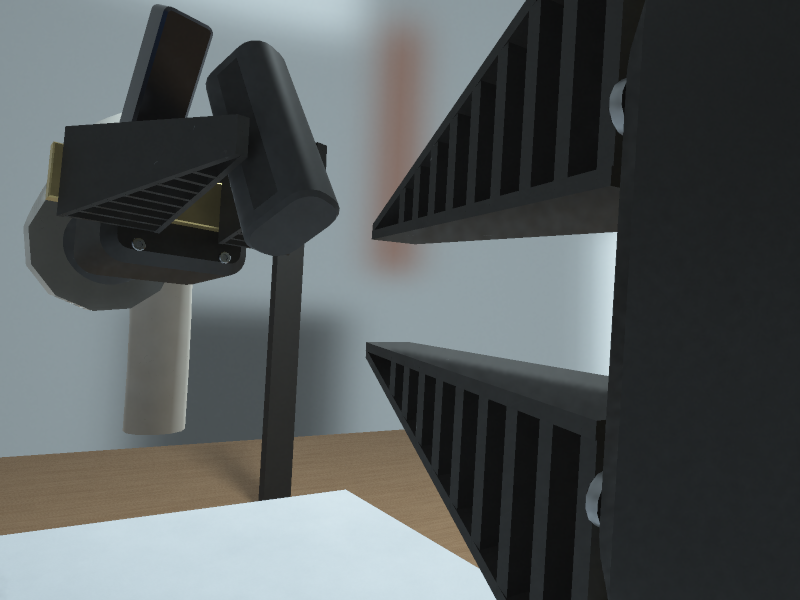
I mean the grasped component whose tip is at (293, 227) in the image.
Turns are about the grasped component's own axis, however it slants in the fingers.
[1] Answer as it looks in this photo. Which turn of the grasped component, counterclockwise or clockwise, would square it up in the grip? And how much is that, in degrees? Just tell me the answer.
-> Counterclockwise, 18.9°
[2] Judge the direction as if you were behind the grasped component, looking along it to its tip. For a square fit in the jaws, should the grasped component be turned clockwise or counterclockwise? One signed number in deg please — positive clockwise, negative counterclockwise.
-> 18.9
